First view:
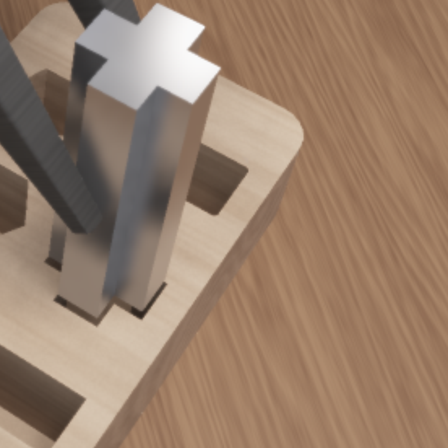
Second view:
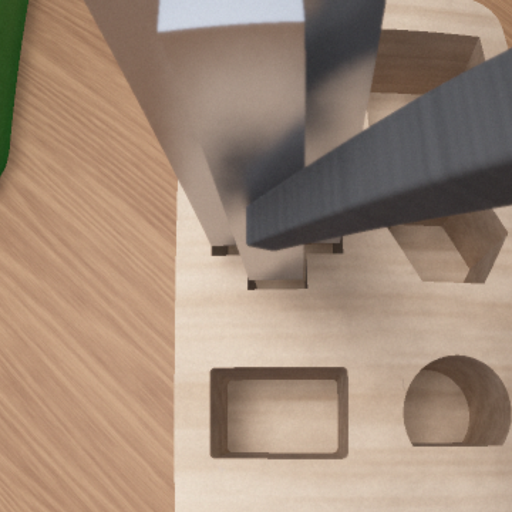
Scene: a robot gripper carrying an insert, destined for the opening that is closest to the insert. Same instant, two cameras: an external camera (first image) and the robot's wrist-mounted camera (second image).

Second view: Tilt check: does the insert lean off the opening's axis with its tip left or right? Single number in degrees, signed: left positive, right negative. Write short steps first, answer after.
Tip at (274, 219)
50 mm back along its center line: (259, 108)
If it were straight, that would be at (259, 107)
The difference has a component of 0.4 px left
At about 6.47 px/mm, that's 0.4 / 6.47 = 0.1 mm
Its upper end leans asin(0.1 / 50) = 0° that way
Answer: 0

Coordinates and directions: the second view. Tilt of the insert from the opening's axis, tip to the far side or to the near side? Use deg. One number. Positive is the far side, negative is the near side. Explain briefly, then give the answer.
If it were straight, the insert would be seen about 21° from end-on
It's seen about 21° from end-on
Its upper end leans 21 - 21 = 0°
Answer: 0

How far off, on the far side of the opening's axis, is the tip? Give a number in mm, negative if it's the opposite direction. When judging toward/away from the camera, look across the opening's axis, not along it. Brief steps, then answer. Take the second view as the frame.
The second view: tip at (274, 219), opening at (276, 226)
The first view: tip at (106, 267), opening at (105, 272)
Let g be the gap along the axis, d the offset away from the second view's camera, and s the offset to the right in the second view
s ≈ -0.2 mm
In the second view it looks 1.8 mm out along the axis: 0.35 g + 0.94 d = 1.8
In the first view it looks 1.5 mm out along the axis: 0.54 g - 0.8 d + 0.25 s = 1.5
Solving: g = 3.7 mm, d = 0.5 mm
Answer: +0.5
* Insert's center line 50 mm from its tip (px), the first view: (127, 158)
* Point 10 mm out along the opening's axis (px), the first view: (109, 253)
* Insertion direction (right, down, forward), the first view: [-0.04, 0.62, 0.79]
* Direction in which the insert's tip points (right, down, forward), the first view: [-0.04, 0.62, 0.78]
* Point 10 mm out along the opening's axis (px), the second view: (274, 211)
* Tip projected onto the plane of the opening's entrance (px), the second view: (275, 224)
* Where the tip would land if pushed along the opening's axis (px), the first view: (105, 274)
